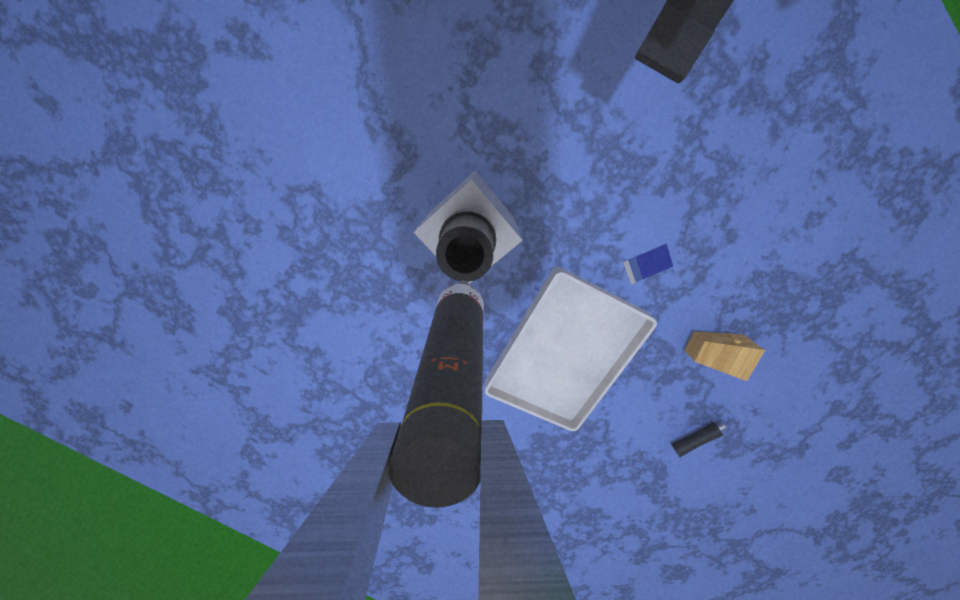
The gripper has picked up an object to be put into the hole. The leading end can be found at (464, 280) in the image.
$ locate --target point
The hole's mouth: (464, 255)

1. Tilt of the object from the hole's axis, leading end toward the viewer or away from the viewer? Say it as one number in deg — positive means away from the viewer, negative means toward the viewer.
-0.2
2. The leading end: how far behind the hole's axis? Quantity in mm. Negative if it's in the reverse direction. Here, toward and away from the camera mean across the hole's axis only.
10
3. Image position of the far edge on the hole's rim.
(461, 273)
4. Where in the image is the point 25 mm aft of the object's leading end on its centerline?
(461, 300)
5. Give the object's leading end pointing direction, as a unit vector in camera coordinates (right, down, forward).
[-0.01, -0.39, 0.92]
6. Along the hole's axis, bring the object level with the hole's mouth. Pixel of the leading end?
(465, 276)
